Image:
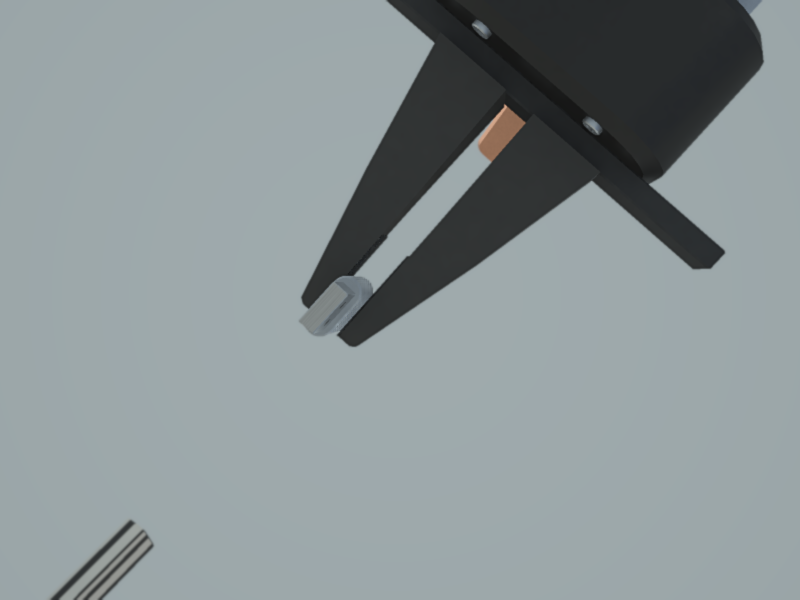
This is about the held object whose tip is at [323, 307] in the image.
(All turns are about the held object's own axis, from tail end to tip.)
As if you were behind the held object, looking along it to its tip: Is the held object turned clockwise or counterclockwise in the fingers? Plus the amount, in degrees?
Counterclockwise, 1°

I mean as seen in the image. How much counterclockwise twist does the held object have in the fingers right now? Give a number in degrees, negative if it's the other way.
-1

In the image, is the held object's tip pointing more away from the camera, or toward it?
Toward
